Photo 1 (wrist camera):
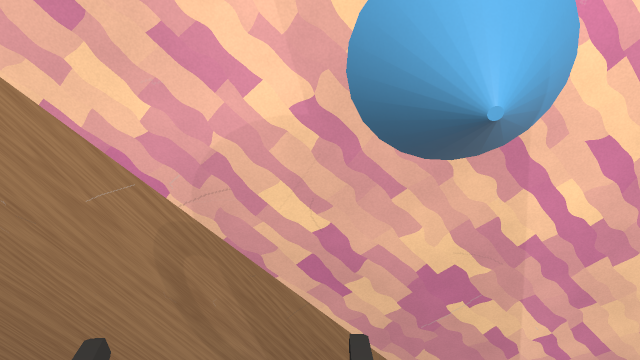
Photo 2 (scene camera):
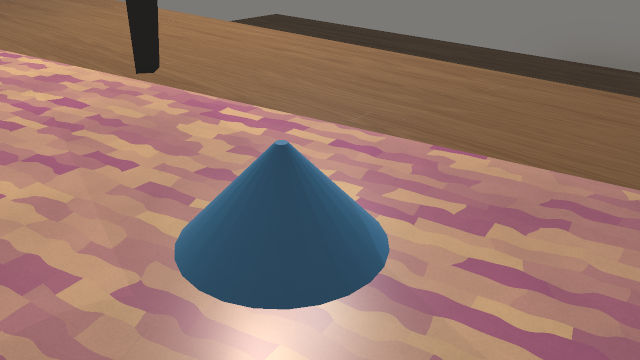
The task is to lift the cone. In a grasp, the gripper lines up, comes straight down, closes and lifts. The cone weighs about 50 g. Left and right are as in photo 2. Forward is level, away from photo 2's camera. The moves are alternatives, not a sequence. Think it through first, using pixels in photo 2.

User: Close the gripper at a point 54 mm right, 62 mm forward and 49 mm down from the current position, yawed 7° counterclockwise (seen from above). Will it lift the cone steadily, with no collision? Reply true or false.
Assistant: Open fingertips: [191, 193] and [363, 162]
Their height above the table: 24 mm
Way in: clear.
The fingers overlap it by 12 mm from their tips.
They meet a corner or a slope.
That's too steep for friction to hold.
Answer: false

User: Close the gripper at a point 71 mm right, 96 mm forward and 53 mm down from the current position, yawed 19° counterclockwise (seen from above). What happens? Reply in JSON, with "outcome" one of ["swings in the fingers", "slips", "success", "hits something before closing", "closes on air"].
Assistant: Open fingertips: [266, 167] and [389, 133]
Their height above the table: 20 mm
Way in: a finger hits the cone at [262, 163].
Answer: {"outcome": "hits something before closing"}
